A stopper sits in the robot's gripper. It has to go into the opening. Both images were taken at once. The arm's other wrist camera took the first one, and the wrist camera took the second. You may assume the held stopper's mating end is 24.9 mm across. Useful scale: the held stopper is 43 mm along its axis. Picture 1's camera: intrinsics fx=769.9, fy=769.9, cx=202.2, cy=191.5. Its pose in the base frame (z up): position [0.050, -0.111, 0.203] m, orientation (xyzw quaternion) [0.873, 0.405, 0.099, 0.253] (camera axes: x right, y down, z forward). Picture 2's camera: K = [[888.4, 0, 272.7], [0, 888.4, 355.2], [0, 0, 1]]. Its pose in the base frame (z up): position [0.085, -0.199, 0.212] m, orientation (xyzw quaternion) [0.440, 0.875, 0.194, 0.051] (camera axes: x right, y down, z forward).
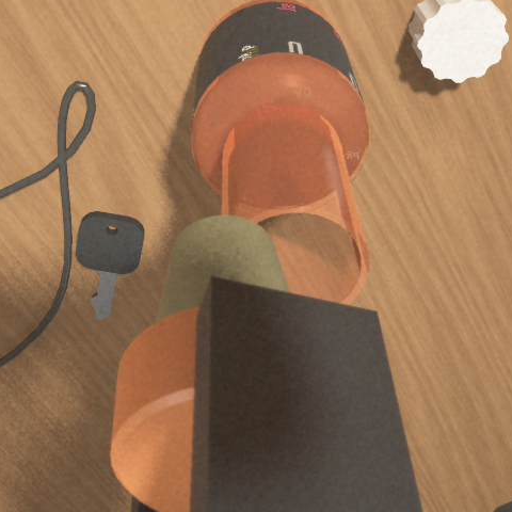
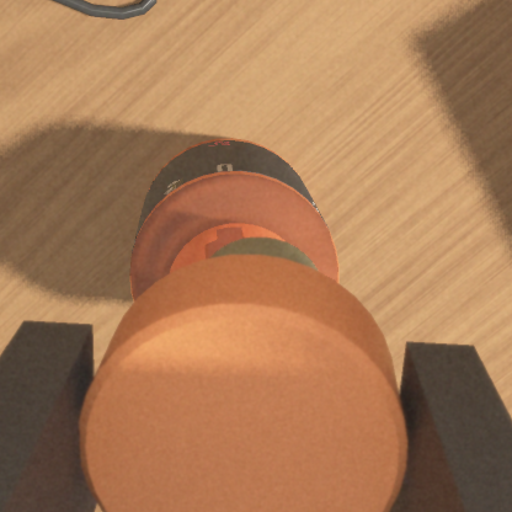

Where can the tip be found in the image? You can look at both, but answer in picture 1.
(223, 254)

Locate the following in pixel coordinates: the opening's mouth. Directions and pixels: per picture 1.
(294, 268)

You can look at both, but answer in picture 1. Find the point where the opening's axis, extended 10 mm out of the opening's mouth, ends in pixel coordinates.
(298, 301)

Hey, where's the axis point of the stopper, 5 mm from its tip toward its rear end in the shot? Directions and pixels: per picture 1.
(224, 273)

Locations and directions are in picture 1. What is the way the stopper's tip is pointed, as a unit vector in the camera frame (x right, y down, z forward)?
[-0.01, -0.62, 0.78]

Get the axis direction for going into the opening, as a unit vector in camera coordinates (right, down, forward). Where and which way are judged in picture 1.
[0.03, -0.52, 0.85]

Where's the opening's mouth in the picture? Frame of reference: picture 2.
(249, 379)

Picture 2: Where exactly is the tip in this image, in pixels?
(260, 298)

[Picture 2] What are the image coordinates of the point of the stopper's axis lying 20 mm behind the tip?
(253, 359)

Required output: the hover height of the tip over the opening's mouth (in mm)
2 mm

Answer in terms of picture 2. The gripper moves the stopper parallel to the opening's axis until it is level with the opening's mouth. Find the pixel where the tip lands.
(259, 293)

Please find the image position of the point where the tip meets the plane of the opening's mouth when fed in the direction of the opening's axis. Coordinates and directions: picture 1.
(223, 247)

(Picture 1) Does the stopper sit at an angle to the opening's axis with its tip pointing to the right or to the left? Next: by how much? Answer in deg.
left, 2°

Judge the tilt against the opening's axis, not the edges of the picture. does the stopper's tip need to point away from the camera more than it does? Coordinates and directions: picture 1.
yes

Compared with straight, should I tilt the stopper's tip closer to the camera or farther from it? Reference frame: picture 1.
Farther from the camera.

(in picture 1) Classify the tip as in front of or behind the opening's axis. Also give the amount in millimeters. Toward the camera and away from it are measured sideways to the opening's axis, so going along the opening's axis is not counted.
in front, 6 mm

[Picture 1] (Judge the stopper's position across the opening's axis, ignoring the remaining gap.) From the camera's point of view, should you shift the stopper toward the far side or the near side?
The far side
